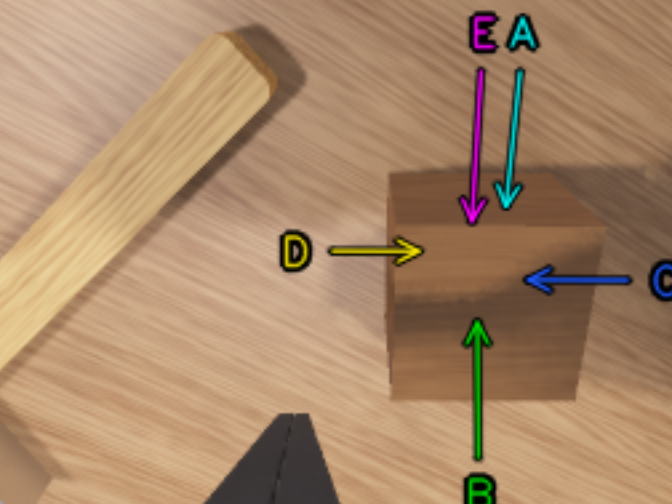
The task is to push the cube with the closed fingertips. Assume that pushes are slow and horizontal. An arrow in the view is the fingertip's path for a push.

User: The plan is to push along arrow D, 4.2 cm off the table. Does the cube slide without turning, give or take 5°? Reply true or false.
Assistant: false
